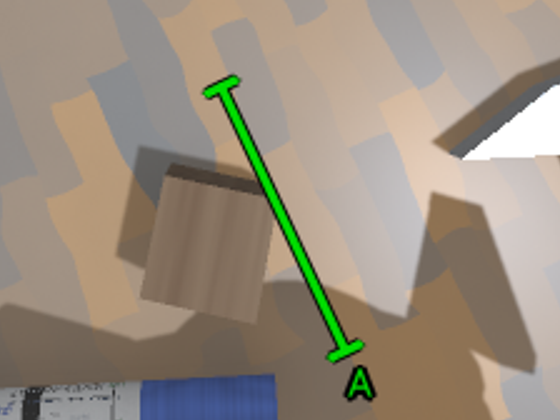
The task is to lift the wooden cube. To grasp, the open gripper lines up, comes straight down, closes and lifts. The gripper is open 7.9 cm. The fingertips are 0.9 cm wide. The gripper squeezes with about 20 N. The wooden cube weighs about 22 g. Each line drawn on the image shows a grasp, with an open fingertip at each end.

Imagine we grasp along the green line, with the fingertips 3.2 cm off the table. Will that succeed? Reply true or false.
false
